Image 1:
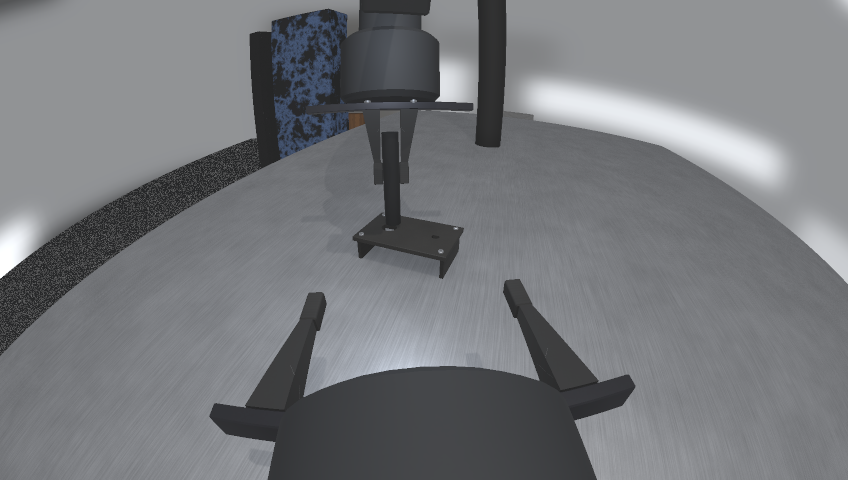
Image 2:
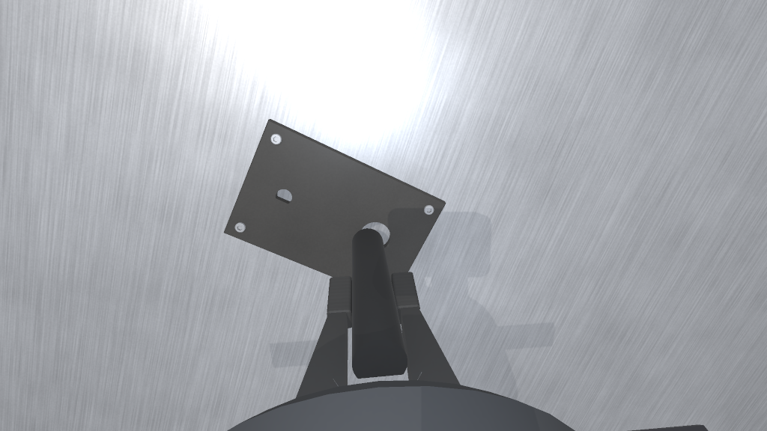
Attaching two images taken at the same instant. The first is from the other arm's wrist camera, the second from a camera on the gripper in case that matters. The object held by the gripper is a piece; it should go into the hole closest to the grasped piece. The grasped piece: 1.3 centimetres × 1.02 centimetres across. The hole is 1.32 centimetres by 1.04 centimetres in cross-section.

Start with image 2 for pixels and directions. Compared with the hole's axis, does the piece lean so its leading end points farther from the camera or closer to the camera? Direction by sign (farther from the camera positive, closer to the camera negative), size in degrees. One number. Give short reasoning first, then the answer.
If it were straight, the piece would be seen about 22° from end-on
It's seen about 22° from end-on
Its tail end leans 22 - 22 = 0°
So: 0

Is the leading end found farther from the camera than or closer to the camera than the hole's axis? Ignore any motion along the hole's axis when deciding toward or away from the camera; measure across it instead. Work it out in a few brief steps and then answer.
Image 2: leading end at (367, 243), hole at (374, 236)
Image 1: leading end at (393, 222), hole at (389, 227)
Let g be the gap along the axis, d the offset away from image 2's camera, and s the offset to the right in image 2
s ≈ -3.3 mm
In image 2 it looks 2.2 mm out along the axis: 0.36 g + 0.93 d + 0.03 s = 2.2
In image 1 it looks 3.9 mm out along the axis: 0.89 g + 0.46 d - 0.02 s = 3.9
Solving: g = 3.8 mm, d = 1.0 mm
So: farther

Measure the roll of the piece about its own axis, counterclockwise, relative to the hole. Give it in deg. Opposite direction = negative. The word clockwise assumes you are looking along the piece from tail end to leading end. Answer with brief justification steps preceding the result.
Across its leading end, its midline runs from (352, 244) to (382, 241)
Matched to the hole, that would run from (353, 237) to (381, 248)
So it's rolled about 29° counterclockwise
So: 29
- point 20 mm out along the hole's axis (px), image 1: (388, 205)
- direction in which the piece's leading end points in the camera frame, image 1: [0.00, 0.87, 0.49]
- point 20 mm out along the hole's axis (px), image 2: (376, 255)
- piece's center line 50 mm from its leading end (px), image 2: (373, 305)
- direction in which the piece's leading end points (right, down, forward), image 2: [-0.08, -0.30, 0.95]
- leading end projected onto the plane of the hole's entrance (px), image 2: (367, 239)
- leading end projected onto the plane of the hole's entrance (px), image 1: (393, 226)

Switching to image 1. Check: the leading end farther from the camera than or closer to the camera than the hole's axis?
farther

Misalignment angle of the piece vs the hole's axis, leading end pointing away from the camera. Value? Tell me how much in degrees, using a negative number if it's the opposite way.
0
